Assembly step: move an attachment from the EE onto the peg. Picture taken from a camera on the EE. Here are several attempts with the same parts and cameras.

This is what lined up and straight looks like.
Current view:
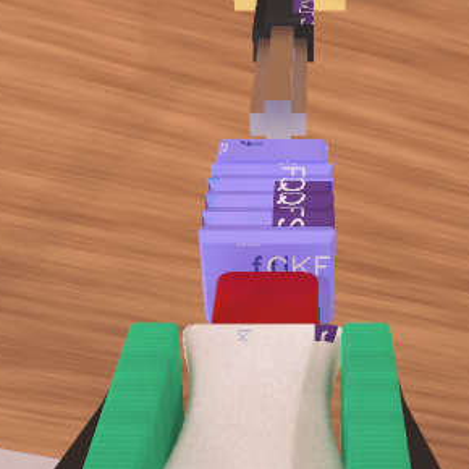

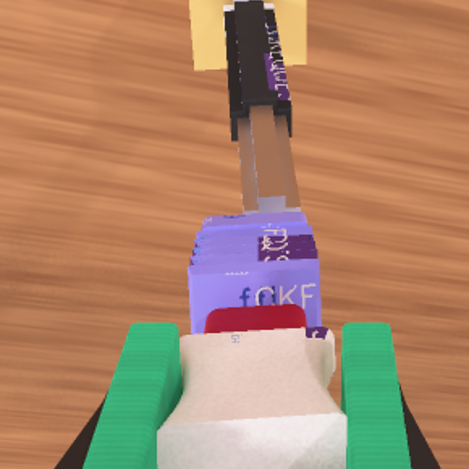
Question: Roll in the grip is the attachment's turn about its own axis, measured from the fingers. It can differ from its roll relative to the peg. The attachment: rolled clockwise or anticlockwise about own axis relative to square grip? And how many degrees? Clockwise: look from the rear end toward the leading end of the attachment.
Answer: 2° anticlockwise

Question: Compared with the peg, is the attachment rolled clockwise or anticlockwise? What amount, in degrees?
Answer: 0°
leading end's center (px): [256, 263]
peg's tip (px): [272, 219]
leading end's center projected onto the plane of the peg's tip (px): [253, 221]
